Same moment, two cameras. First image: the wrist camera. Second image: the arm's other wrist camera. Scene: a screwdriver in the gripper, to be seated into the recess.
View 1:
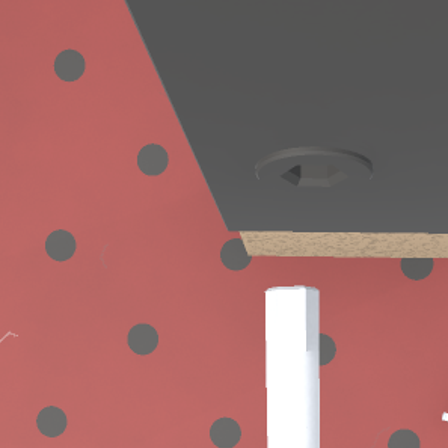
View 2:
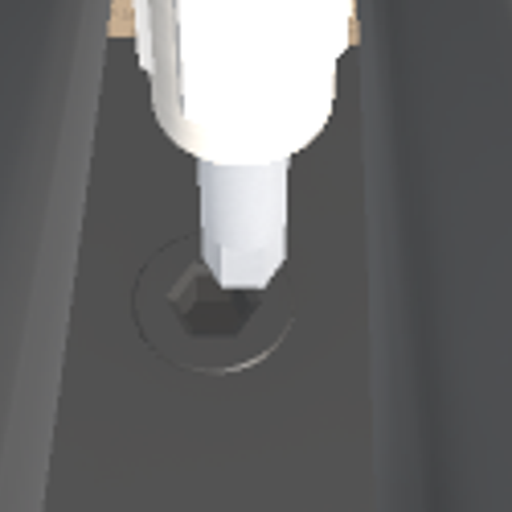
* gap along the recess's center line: 18.4 mm
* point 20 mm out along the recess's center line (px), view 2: (216, 234)
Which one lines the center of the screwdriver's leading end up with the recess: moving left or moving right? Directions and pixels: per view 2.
left
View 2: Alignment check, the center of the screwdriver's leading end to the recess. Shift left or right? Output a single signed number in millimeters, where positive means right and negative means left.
-3.1
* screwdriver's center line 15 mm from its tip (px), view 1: (292, 381)
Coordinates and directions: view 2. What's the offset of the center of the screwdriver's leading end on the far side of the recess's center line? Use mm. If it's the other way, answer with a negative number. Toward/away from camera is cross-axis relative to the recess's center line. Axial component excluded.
-2.3
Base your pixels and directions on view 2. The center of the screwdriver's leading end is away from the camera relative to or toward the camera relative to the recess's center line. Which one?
toward
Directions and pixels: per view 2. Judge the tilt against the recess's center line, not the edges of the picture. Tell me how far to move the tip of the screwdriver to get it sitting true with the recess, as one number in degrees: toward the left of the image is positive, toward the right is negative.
2°
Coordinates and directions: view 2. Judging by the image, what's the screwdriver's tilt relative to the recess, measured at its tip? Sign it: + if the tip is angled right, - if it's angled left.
2°
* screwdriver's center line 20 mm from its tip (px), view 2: (243, 166)
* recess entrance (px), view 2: (213, 299)
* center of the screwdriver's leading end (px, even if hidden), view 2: (243, 260)
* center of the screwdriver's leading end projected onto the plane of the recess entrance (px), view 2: (239, 318)
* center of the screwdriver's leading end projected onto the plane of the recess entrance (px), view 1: (294, 171)
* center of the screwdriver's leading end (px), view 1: (291, 287)
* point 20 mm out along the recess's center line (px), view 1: (310, 300)
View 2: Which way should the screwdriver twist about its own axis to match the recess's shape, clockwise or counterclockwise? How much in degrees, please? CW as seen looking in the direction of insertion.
0 deg
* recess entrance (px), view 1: (314, 176)
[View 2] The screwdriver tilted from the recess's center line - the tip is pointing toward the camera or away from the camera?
toward
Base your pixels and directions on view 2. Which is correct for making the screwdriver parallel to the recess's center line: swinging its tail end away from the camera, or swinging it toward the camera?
toward
